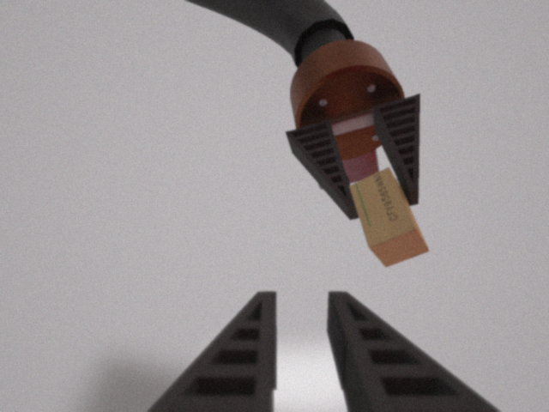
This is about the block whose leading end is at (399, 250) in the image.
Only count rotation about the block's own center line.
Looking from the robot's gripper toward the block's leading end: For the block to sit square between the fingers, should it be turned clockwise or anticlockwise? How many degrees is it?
17.6° anticlockwise
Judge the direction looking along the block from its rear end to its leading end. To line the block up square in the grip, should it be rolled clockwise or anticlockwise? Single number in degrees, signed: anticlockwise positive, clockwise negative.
17.6
